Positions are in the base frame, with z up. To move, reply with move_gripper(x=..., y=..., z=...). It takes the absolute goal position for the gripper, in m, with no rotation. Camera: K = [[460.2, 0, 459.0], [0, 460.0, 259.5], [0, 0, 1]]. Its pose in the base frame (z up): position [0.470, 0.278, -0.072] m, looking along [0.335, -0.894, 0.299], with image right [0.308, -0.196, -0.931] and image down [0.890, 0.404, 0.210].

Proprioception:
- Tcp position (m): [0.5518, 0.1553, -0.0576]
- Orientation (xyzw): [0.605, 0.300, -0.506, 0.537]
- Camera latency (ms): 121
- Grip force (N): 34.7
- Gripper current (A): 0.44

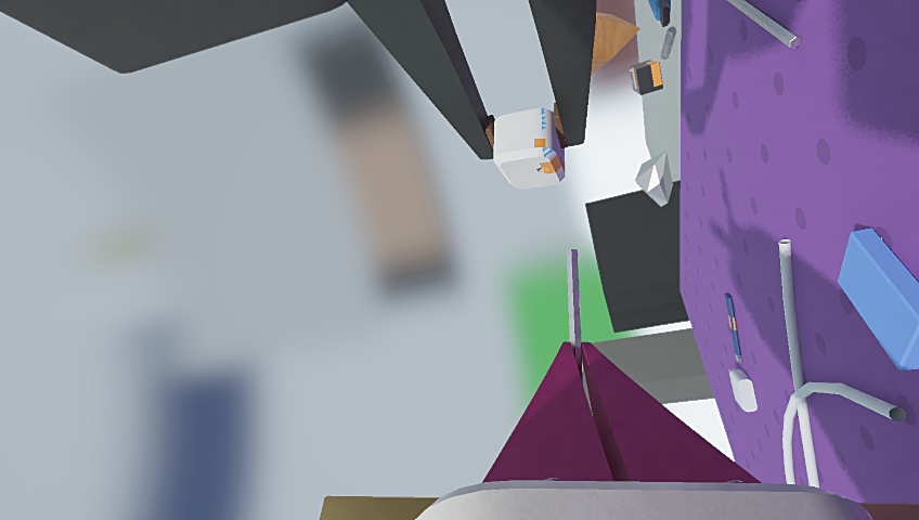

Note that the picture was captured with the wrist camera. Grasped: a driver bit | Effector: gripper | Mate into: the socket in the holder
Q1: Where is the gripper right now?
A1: [0.5518, 0.1553, -0.0576]
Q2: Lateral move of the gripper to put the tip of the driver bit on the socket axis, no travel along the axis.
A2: move_gripper(x=0.5501, y=0.1552, z=-0.0491)
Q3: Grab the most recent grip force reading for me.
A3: 34.7 N
